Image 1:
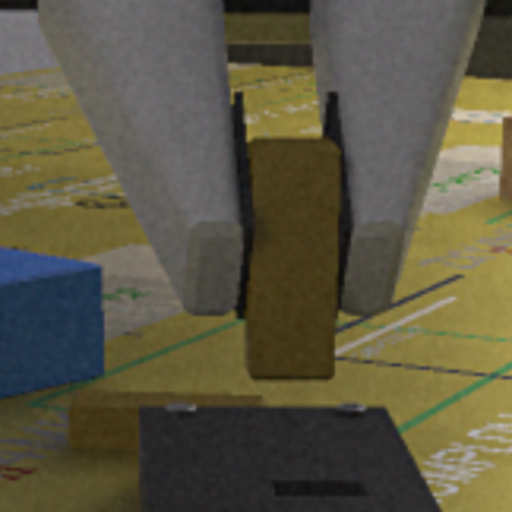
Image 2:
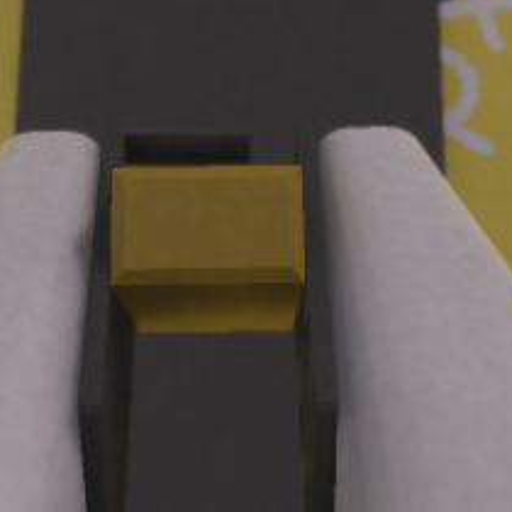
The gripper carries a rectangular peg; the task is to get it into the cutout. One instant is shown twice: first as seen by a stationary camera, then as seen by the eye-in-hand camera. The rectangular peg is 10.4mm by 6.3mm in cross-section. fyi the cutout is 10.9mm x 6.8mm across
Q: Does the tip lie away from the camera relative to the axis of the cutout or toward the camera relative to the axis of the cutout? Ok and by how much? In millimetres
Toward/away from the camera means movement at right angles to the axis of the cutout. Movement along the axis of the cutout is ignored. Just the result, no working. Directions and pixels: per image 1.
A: Away, 9.4 mm
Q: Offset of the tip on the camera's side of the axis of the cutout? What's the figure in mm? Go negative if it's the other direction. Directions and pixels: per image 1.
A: -9.4
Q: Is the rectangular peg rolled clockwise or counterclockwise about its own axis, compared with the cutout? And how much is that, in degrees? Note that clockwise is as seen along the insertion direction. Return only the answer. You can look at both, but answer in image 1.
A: Counterclockwise, 1.7°
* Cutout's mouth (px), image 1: (319, 488)
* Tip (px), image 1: (289, 376)
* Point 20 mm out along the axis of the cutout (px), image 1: (323, 324)
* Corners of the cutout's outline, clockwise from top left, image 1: (272, 481), (360, 480), (367, 495), (276, 496)
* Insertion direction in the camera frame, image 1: [-0.02, 0.95, 0.33]
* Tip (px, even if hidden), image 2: (215, 285)
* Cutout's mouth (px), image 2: (181, 175)
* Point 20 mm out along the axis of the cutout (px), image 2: (170, 121)
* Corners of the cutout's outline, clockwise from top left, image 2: (113, 131), (250, 133), (249, 219), (110, 217)
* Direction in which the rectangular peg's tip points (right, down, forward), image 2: [0.03, 0.37, 0.93]
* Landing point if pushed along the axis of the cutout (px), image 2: (217, 303)
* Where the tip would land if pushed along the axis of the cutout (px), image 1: (287, 467)
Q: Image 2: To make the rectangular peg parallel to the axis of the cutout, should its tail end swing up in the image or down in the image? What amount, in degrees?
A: 0.0°
